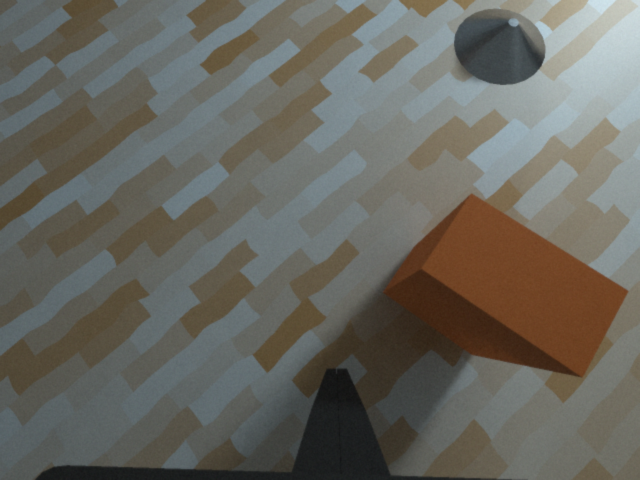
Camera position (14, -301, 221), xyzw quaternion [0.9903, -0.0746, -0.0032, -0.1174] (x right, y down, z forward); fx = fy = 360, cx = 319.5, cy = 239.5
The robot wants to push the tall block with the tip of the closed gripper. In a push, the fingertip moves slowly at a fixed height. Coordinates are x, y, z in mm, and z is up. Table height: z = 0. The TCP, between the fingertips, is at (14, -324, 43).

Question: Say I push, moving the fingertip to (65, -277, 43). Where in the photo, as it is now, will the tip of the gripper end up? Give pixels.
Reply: (423, 261)

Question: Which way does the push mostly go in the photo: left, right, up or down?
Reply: up

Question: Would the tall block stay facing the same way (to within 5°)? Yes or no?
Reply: No

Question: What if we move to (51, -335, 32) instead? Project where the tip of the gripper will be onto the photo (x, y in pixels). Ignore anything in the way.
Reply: (413, 383)

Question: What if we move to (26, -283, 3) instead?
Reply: (343, 292)
